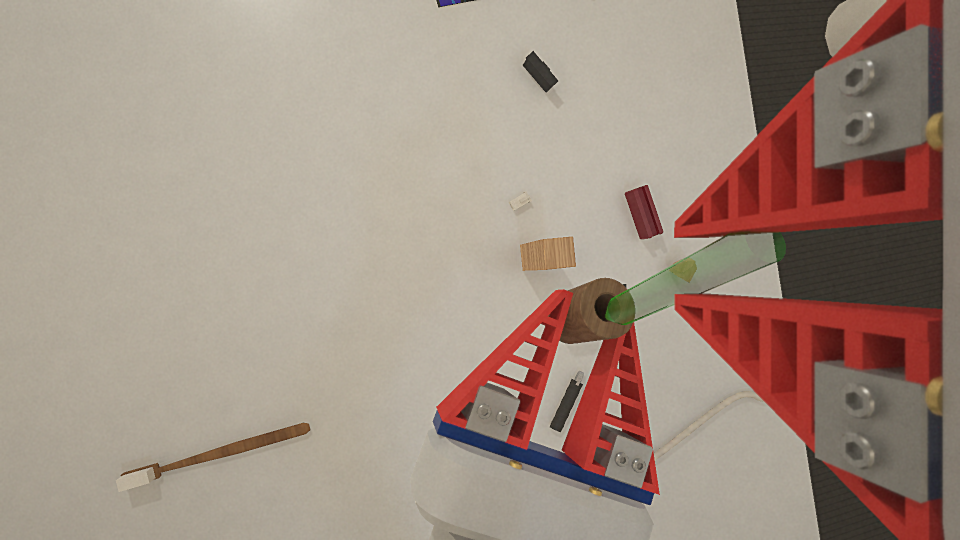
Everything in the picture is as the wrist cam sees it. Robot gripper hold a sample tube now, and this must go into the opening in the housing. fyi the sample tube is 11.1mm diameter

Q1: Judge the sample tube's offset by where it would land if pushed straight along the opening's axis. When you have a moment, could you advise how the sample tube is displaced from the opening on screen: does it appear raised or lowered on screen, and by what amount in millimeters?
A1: Lowered, 3.5 mm
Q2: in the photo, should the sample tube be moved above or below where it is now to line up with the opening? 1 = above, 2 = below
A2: 1
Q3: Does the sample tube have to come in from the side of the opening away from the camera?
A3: No
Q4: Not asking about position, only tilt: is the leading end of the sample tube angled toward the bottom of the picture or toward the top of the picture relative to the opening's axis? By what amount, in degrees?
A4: 7° down
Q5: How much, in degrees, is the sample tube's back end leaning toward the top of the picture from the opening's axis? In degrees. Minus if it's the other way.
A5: 7
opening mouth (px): [608, 307]
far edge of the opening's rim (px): [620, 304]
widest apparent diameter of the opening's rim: 29 px
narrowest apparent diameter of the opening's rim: 25 px
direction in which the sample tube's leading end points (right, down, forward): [-0.22, 0.33, 0.92]
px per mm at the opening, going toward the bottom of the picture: 2.5
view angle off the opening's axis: 31°
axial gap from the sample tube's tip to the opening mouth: 6.5 mm
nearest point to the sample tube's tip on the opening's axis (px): [616, 305]
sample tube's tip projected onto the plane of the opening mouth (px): [600, 318]
